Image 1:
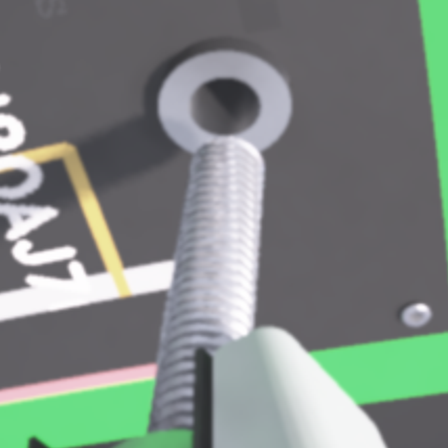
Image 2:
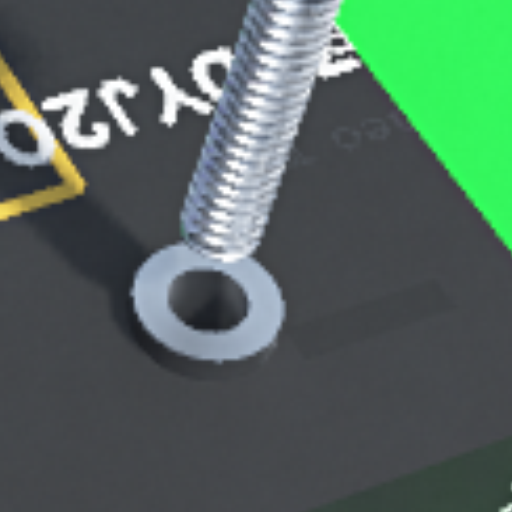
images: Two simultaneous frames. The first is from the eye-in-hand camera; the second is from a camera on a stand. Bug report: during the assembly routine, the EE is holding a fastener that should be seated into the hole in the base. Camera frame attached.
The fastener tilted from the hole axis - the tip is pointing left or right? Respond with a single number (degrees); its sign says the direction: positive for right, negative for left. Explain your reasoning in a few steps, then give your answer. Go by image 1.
Tip at [227, 166]
30 mm back along its center line: [206, 342]
If it were straight, that would be at [230, 366]
The difference has a component of 23.8 px left
At about 11.43 px/mm, that's 23.8 / 11.43 = 2.1 mm
Its back end leans asin(2.1 / 30) = 4° that way, so its tip points right
So: 4
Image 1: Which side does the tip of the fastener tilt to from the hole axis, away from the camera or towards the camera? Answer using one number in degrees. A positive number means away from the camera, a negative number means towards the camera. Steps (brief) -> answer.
Tip at [227, 166]
30 mm back along its center line: [206, 342]
If it were straight, that would be at [230, 366]
The difference has a component of 22.6 px towards the camera
At about 7.88 px/mm, that's 22.6 / 7.88 = 2.9 mm
Its back end leans asin(2.9 / 30) = 6° that way, so its tip points away from the camera
So: 6
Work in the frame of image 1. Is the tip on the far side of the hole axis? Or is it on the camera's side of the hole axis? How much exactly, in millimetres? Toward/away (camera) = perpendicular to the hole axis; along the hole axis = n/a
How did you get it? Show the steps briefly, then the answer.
Image 1: tip at [227, 166], hole at [225, 107]
Image 2: tip at [217, 235], hole at [208, 300]
Let g be the gap along the axis, d the offset away from image 1's camera, and s the offset to the right in image 1
s ≈ 0.2 mm
In image 1 it looks 6.5 mm out along the axis: 0.55 g + 0.84 d = 6.5
In image 2 it looks 6.3 mm out along the axis: 0.65 g - 0.37 d - 0.66 s = 6.3
Solving: g = 10.4 mm, d = 0.9 mm
So: far side, 0.9 mm
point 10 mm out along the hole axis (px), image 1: [225, 157]
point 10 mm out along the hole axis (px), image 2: [225, 235]
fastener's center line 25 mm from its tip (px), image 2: [283, 39]
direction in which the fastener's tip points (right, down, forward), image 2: [-0.15, 0.73, 0.66]
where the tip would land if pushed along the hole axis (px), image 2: [199, 302]
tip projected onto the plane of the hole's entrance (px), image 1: [226, 113]
